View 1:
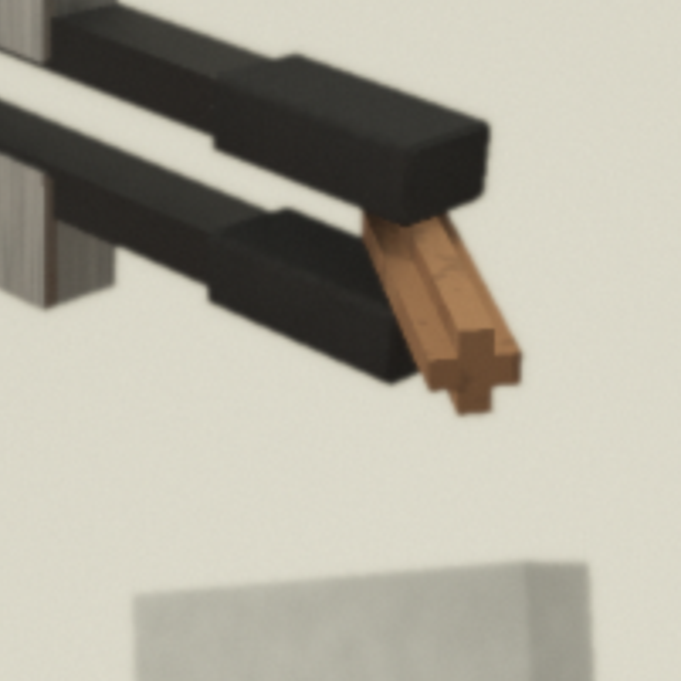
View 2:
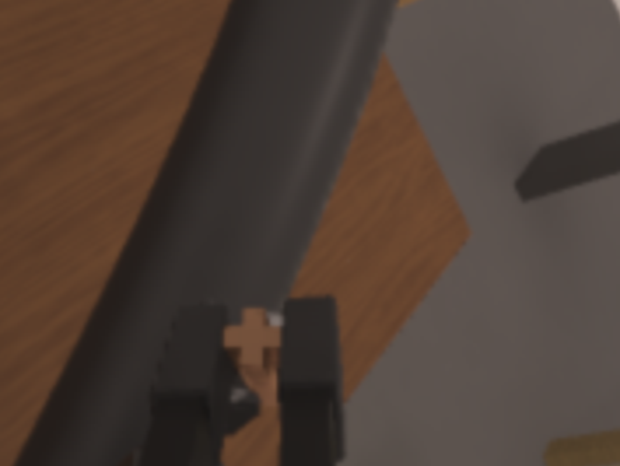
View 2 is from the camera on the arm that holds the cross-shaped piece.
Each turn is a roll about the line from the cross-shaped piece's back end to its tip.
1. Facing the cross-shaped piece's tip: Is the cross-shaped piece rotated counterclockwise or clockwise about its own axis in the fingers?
Counterclockwise
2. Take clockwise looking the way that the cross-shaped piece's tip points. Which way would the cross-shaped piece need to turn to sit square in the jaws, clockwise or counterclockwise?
Counterclockwise
